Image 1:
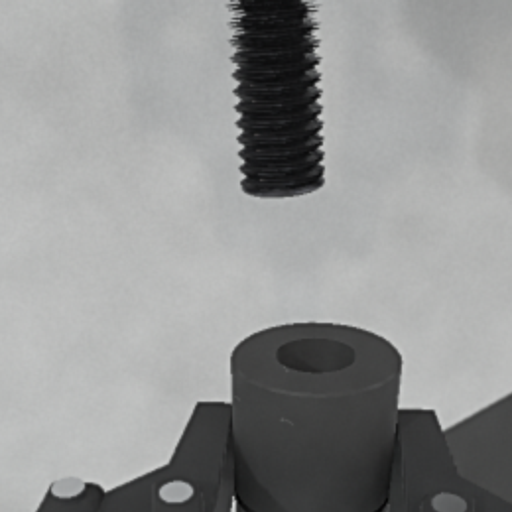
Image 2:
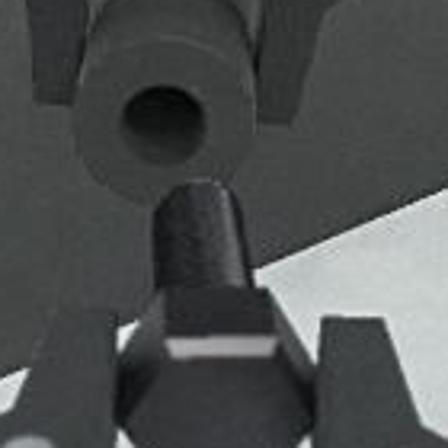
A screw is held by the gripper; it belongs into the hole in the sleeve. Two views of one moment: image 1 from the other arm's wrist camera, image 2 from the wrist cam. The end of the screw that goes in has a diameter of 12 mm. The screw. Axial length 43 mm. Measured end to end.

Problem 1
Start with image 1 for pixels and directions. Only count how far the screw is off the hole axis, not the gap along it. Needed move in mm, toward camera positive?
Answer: 0.9 mm
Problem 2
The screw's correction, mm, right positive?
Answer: 5.3 mm
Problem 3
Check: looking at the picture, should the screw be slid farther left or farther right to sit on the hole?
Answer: Farther right
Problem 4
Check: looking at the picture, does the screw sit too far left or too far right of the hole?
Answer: Too far left
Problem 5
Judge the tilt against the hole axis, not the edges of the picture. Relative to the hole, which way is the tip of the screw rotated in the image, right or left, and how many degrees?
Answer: Right, 4 degrees
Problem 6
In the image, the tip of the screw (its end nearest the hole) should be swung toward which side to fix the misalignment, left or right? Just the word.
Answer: left
